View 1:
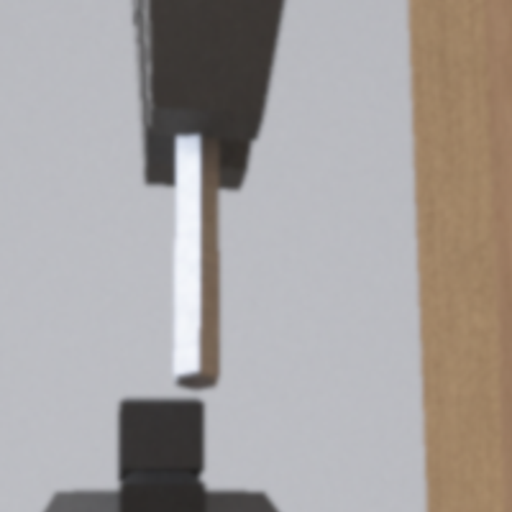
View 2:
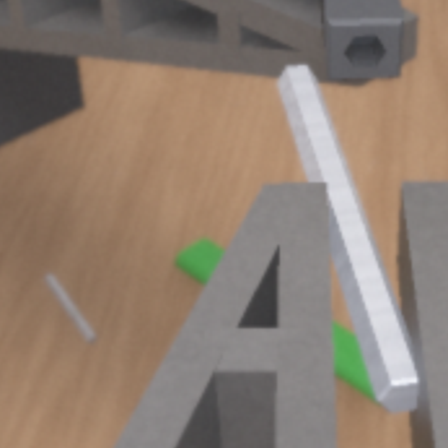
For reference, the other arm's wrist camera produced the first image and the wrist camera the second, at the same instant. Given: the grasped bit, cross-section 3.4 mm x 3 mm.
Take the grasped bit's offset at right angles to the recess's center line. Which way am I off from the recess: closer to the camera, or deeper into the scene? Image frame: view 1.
Closer to the camera.
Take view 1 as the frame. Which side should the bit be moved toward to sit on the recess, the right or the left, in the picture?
left
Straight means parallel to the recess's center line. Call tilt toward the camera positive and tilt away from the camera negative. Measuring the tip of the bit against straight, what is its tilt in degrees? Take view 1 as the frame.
+9°
